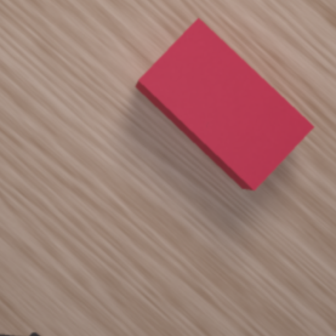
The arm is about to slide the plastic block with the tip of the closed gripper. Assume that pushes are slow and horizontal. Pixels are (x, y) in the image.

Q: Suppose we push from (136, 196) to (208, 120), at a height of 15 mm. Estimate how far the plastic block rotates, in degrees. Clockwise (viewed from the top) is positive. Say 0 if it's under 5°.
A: 0
